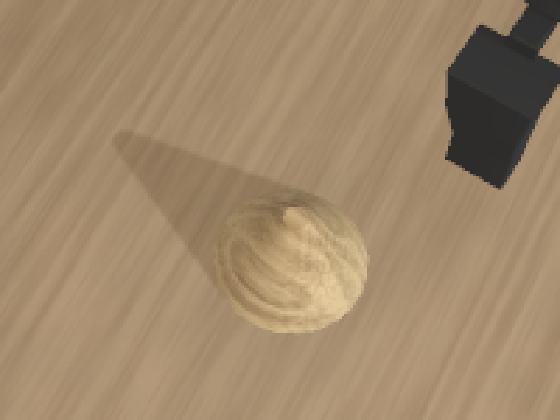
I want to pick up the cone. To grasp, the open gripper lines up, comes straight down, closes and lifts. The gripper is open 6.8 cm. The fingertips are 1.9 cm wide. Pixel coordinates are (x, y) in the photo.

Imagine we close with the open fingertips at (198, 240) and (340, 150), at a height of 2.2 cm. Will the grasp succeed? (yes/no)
no
